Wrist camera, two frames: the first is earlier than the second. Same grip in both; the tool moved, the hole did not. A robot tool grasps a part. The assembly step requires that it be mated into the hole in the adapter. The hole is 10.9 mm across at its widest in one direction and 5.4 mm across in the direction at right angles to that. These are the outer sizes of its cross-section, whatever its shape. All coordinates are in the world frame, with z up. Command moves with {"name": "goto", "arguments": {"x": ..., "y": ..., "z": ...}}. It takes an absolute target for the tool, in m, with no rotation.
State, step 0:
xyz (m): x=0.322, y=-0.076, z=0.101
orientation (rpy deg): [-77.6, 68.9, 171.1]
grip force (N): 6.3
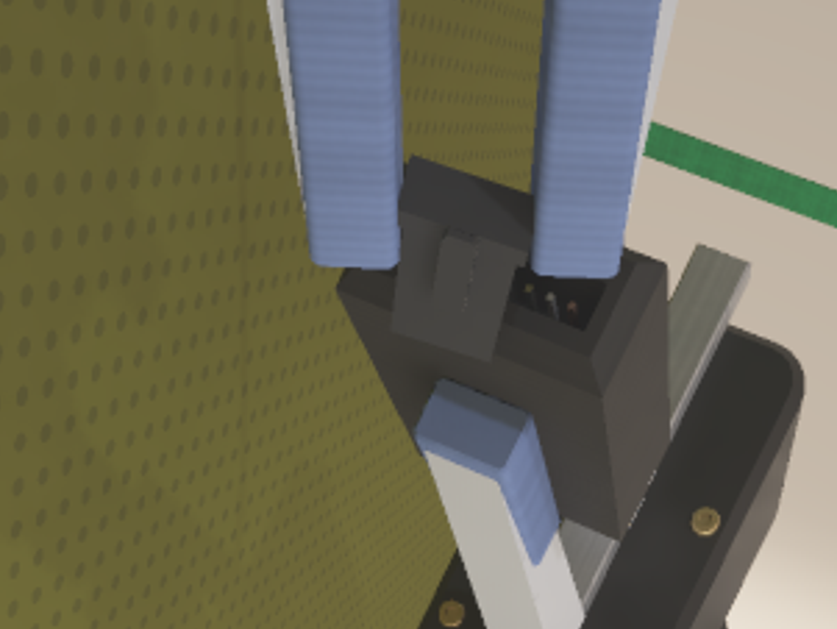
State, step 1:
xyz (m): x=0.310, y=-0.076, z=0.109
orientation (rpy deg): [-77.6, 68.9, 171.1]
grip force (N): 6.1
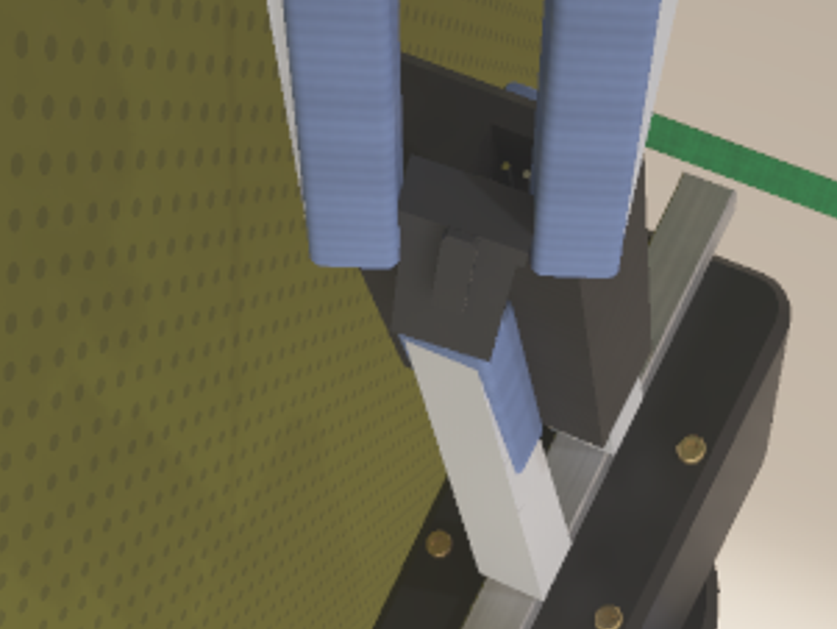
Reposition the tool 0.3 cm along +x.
{"name": "goto", "arguments": {"x": 0.313, "y": -0.076, "z": 0.109}}
